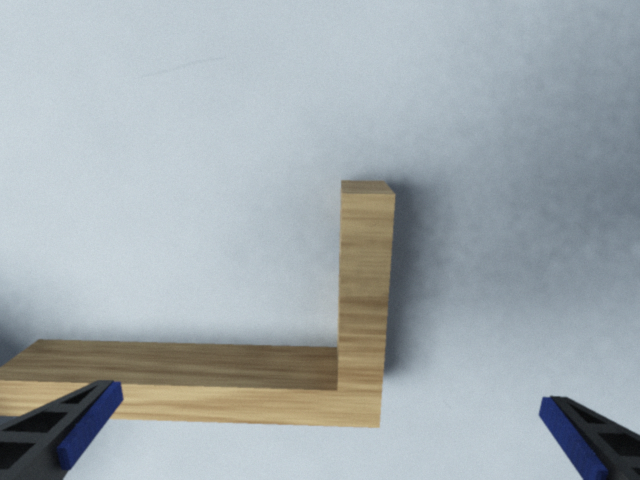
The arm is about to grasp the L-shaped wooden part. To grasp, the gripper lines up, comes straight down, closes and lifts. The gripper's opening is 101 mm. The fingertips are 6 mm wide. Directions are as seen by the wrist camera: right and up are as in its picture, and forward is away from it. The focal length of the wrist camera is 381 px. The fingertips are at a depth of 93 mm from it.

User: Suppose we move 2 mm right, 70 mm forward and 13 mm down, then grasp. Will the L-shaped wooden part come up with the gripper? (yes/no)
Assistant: no

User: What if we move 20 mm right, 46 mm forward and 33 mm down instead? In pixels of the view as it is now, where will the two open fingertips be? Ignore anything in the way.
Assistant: (241, 430) and (519, 441)

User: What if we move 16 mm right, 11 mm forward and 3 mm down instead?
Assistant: (200, 384) and (575, 398)

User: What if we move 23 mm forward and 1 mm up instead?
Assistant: (161, 356) and (495, 367)

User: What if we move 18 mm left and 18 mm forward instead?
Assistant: (93, 365) and (440, 377)

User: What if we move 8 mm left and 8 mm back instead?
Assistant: (67, 404) and (522, 421)

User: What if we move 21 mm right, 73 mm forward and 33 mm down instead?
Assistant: (257, 398) and (489, 407)
